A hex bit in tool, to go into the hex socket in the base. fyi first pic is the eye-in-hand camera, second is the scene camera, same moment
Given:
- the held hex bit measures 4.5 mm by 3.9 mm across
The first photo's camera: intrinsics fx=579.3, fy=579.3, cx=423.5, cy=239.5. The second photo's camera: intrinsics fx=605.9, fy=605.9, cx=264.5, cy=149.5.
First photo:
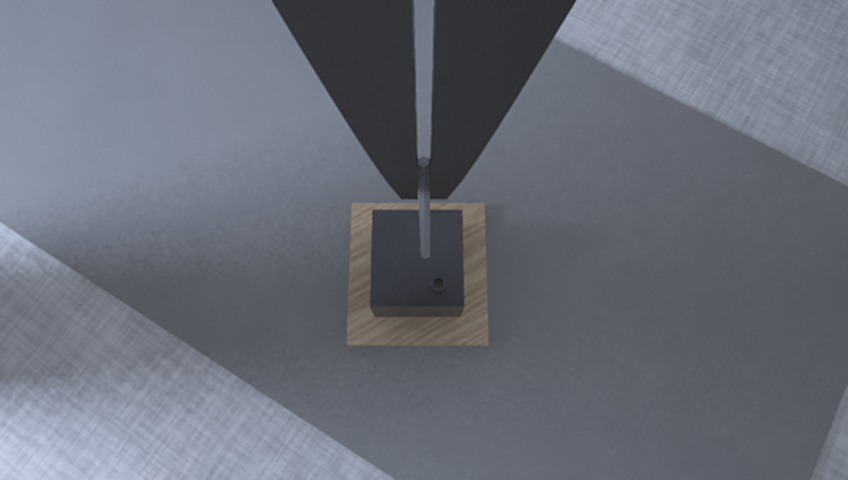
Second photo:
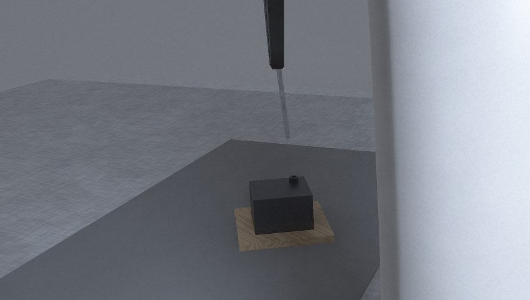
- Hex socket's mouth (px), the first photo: [438, 282]
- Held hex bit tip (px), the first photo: [425, 254]
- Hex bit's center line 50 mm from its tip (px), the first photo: [424, 208]
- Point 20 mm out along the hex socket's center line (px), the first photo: [439, 273]
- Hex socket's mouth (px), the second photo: [293, 176]
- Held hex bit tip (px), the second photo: [288, 138]
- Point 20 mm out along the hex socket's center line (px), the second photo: [292, 156]
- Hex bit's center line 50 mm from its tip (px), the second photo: [280, 83]
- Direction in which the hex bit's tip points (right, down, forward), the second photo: [0.14, 0.94, 0.32]
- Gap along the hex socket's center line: 40 mm
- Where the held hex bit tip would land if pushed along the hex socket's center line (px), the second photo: [289, 179]
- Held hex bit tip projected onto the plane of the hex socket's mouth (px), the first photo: [425, 274]
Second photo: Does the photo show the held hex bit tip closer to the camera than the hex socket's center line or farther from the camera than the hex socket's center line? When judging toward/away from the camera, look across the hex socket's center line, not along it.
Closer
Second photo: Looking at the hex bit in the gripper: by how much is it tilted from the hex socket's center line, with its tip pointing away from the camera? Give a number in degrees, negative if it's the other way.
1
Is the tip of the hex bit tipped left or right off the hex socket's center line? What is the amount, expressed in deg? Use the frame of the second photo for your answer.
Right, 5°
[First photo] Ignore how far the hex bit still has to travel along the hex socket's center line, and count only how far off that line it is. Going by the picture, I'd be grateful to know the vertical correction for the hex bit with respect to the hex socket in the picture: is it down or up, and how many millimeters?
Down, 4 mm
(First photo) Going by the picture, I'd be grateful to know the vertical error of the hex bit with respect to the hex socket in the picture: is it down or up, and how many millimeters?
Up, 4 mm
